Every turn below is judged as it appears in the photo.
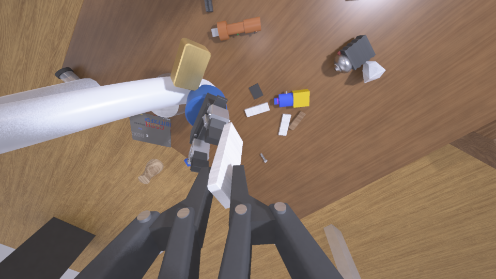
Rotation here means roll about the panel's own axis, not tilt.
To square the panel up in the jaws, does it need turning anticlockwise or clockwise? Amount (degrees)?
clockwise, 22°
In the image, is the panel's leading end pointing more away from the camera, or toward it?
away
